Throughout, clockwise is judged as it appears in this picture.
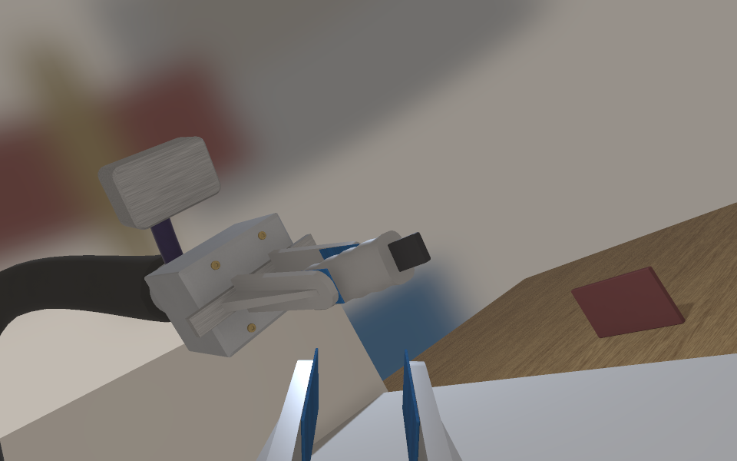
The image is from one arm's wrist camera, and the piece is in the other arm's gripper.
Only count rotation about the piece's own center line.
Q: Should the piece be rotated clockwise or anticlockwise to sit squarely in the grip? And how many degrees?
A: Anticlockwise, 11.5 deg
